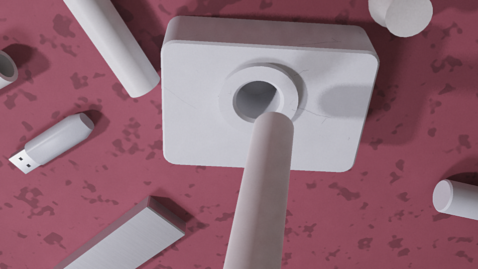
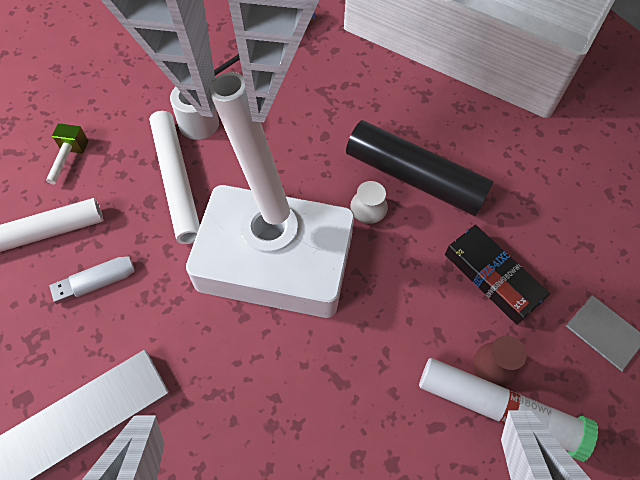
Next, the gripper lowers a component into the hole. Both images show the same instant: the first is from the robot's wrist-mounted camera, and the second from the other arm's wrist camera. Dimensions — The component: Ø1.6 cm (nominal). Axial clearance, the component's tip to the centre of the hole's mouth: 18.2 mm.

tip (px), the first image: (273, 128)
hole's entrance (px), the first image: (258, 102)
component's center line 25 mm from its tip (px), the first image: (267, 169)
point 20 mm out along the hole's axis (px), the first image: (260, 129)
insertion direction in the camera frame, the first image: [0.00, -0.58, 0.82]
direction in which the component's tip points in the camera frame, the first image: [0.15, -0.58, 0.80]
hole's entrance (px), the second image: (269, 225)
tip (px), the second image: (276, 212)
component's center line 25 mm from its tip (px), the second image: (266, 187)
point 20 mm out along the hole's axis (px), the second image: (266, 207)
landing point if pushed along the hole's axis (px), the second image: (277, 227)
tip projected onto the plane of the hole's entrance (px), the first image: (270, 104)
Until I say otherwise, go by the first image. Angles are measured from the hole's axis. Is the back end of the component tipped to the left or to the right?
left
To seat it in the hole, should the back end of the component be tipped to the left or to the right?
right
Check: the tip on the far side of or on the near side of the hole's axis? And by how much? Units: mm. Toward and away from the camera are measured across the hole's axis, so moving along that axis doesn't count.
1.7 mm to the far side
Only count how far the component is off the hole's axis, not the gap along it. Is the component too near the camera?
No
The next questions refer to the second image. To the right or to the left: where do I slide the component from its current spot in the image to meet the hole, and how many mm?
To the left, 4.8 mm
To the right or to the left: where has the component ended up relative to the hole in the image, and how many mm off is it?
To the right, 4.8 mm
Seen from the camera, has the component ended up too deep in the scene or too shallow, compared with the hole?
Too shallow
